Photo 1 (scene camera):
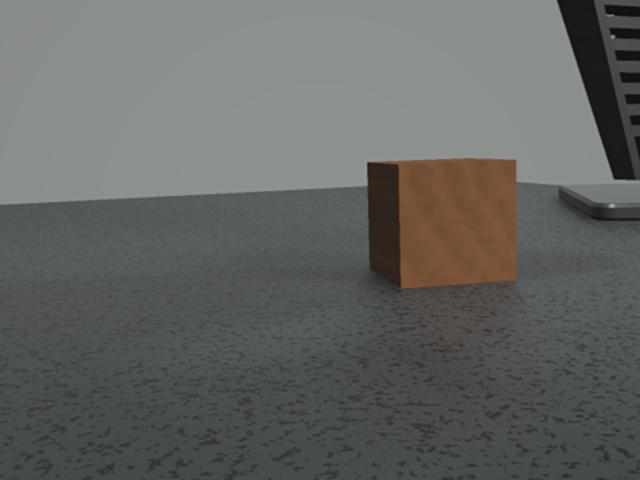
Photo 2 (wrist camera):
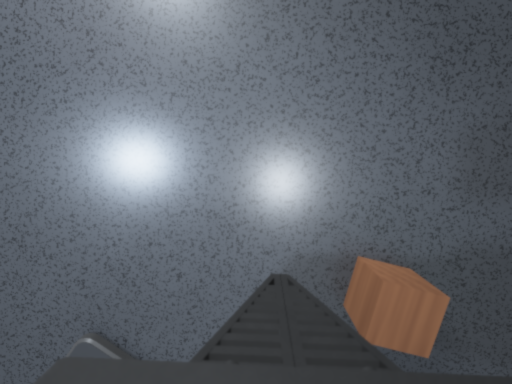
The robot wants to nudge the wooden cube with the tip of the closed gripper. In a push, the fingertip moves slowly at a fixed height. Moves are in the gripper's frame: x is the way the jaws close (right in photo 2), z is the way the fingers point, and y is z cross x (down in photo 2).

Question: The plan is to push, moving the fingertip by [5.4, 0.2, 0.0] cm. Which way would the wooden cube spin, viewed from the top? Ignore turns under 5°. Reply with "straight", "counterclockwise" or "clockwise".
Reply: clockwise

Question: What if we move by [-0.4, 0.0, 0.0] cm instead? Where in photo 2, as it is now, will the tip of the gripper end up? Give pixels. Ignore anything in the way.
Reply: [273, 281]

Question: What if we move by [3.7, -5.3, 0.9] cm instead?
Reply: [348, 184]
